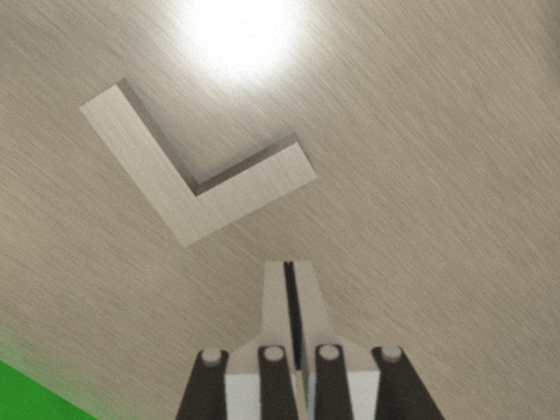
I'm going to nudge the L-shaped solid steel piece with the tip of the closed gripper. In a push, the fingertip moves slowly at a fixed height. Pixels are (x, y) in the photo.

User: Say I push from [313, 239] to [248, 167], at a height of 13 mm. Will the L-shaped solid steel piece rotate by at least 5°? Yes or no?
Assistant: Yes
